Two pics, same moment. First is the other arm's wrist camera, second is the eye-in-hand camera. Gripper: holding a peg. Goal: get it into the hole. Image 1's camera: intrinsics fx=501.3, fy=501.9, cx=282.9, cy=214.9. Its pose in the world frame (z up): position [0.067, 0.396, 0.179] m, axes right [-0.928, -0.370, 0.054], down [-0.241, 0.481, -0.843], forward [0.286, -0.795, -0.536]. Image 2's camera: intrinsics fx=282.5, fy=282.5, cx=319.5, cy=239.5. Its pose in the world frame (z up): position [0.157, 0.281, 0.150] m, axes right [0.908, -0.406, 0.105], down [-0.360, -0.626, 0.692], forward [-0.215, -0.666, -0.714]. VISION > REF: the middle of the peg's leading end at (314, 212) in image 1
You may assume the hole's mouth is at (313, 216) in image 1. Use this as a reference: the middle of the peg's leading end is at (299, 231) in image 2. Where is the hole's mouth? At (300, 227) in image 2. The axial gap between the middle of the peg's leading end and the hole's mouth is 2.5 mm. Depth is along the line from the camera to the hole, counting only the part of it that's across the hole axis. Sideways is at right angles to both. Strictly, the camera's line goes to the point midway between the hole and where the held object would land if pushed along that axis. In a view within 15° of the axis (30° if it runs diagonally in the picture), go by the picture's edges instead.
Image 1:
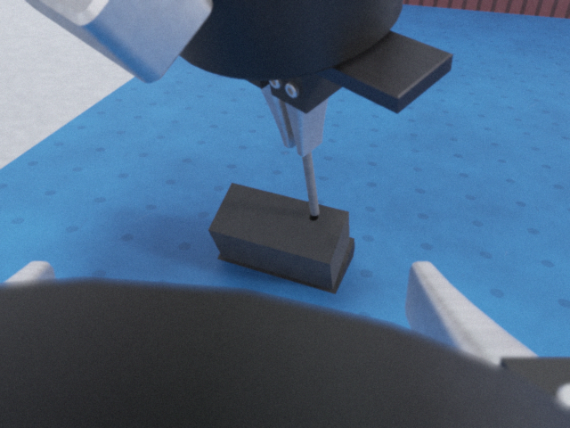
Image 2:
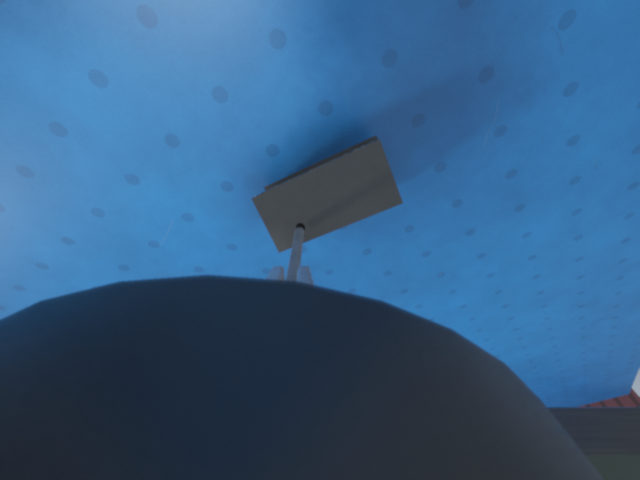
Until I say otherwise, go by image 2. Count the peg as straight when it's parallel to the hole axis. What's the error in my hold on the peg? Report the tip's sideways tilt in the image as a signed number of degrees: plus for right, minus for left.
-8°

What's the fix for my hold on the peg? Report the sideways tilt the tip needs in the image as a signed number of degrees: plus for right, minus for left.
8°

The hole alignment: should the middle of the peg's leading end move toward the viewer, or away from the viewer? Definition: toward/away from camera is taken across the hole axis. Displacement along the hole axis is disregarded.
toward

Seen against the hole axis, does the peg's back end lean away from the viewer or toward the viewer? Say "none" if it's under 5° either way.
none
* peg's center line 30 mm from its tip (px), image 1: (308, 168)
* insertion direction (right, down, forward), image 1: [0.13, 0.51, 0.85]
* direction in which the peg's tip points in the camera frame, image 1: [0.14, 0.63, 0.76]
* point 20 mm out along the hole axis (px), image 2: (292, 241)
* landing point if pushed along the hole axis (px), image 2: (300, 230)
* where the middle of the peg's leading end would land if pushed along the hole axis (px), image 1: (315, 215)

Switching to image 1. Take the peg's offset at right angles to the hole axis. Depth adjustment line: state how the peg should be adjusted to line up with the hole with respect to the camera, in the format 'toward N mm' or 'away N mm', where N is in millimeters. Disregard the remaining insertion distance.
toward 0.7 mm

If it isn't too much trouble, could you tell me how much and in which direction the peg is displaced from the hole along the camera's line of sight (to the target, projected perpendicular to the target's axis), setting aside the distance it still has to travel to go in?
0.7 mm away from the camera
